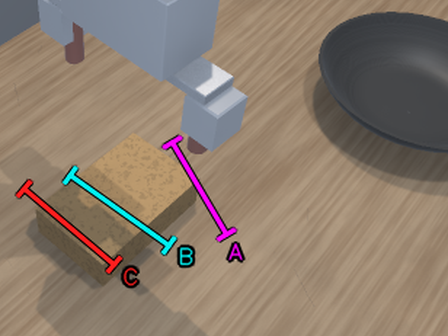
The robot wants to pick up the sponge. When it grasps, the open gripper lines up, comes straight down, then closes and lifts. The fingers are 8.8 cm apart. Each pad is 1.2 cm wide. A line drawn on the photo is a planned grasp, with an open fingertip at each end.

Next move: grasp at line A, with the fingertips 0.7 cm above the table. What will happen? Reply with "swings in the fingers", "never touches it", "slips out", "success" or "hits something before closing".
slips out
